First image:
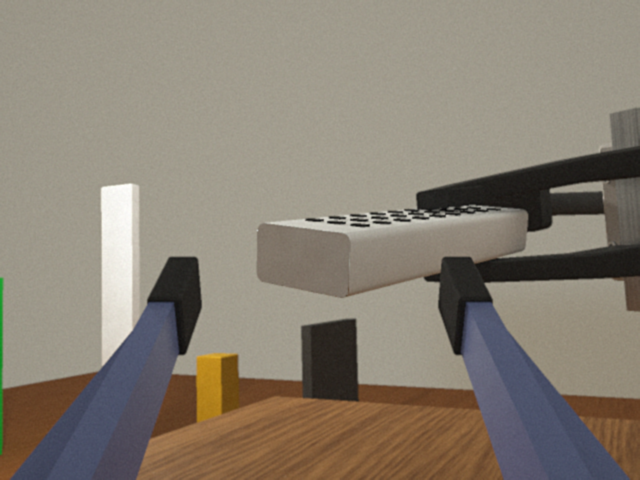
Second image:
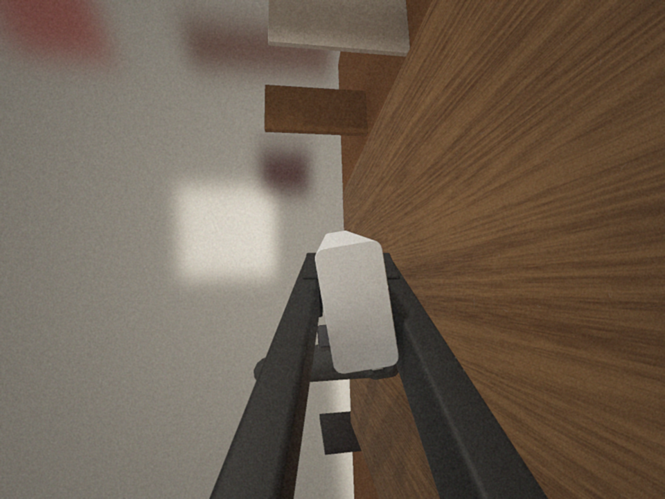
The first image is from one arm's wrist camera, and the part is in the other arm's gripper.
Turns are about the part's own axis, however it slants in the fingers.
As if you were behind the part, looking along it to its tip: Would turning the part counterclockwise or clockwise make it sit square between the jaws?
Clockwise

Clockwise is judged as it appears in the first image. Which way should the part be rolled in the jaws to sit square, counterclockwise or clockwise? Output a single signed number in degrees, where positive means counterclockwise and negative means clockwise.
9.5
